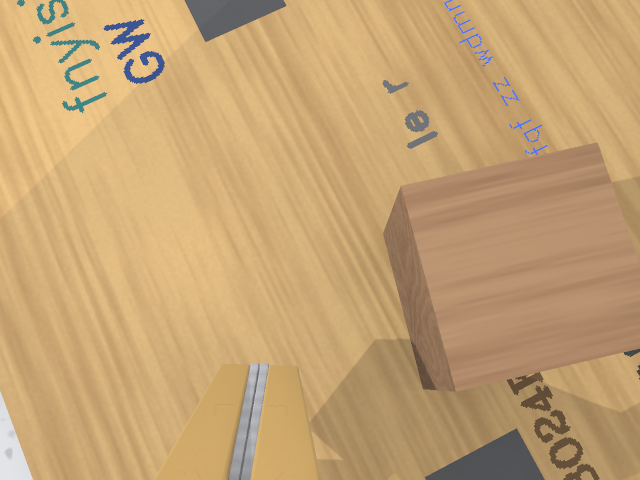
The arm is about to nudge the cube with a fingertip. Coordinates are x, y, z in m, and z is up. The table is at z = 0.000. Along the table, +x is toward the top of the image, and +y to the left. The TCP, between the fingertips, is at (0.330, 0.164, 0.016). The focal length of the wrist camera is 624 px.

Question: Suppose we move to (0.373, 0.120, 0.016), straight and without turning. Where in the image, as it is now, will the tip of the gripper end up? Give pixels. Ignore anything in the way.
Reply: (527, 140)

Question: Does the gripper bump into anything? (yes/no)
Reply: yes
